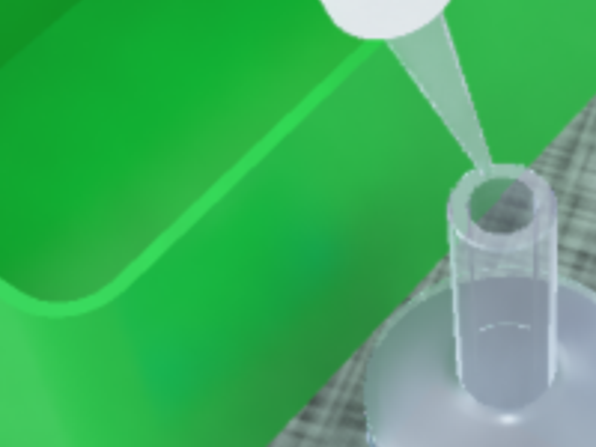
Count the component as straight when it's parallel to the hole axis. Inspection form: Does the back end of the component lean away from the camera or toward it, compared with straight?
The back end leans 4° toward the camera.
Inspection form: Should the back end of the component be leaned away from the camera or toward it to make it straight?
The back end should be leaned 4° away from the camera.
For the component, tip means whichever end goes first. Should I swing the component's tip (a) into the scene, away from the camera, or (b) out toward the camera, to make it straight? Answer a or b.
b
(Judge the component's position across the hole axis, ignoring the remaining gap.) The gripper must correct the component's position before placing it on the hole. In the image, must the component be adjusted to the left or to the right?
To the right
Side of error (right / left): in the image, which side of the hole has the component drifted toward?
Left
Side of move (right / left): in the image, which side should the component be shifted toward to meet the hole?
Right
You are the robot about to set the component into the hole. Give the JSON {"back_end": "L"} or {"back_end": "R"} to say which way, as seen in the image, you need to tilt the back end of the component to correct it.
{"back_end": "R"}
